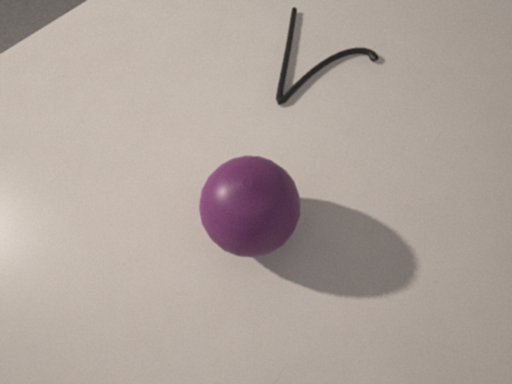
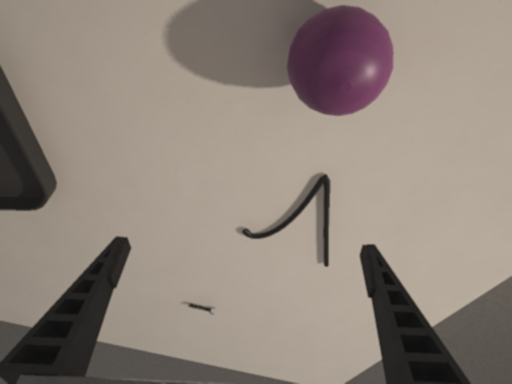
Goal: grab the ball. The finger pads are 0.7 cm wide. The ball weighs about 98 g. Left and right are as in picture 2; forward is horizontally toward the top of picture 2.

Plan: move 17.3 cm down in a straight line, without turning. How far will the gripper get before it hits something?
About 11.2 cm
